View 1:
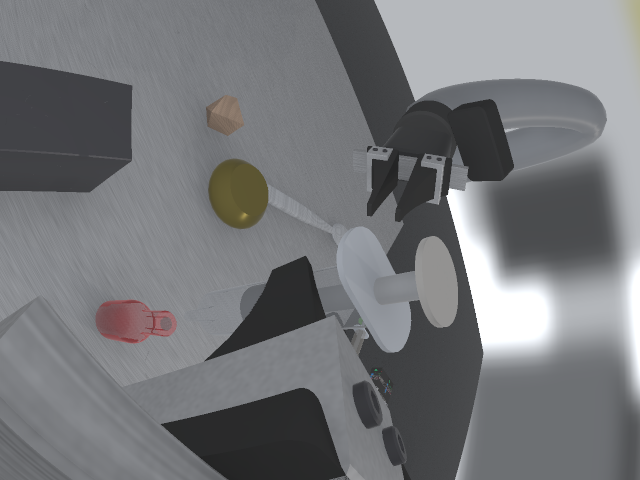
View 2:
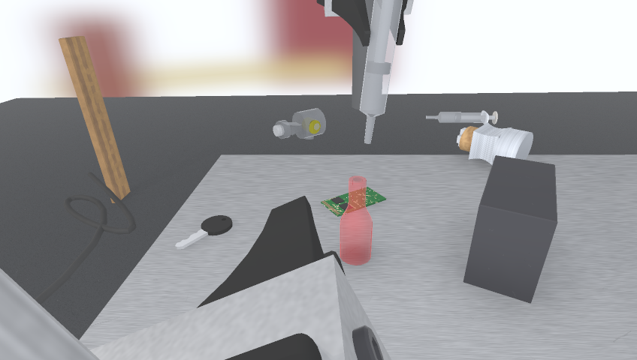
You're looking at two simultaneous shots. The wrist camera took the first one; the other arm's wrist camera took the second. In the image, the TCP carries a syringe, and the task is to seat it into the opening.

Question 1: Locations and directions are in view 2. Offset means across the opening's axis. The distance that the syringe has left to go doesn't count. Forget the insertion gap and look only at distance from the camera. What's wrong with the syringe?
Too far from the camera.
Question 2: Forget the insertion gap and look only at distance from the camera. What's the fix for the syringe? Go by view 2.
Move it toward the camera.
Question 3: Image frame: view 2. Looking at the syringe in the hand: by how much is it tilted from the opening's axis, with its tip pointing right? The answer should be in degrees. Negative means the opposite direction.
-6
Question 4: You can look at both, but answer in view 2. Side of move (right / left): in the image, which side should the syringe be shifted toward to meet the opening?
Left
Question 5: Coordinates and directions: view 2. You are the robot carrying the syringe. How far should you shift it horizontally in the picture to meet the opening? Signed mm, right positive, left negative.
-5.7 mm
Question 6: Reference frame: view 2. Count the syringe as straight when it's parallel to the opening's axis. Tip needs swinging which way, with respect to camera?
Away from the camera.
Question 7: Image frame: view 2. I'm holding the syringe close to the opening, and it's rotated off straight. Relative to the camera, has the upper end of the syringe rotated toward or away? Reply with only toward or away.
away
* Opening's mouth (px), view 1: [166, 323]
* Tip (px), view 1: [188, 316]
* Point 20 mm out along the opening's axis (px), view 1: [190, 324]
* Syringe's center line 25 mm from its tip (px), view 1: [222, 312]
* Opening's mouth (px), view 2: [357, 179]
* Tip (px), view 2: [367, 142]
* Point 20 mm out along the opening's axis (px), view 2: [358, 152]
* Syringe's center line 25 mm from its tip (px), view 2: [372, 104]
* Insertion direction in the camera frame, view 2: [0.02, 0.89, 0.45]
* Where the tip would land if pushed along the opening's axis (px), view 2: [365, 178]
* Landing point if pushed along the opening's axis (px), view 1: [157, 315]
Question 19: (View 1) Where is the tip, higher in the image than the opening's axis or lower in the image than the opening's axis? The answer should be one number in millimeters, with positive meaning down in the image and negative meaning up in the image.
-3.5
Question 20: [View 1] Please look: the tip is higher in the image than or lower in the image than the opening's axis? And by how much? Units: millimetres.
3.5 mm higher
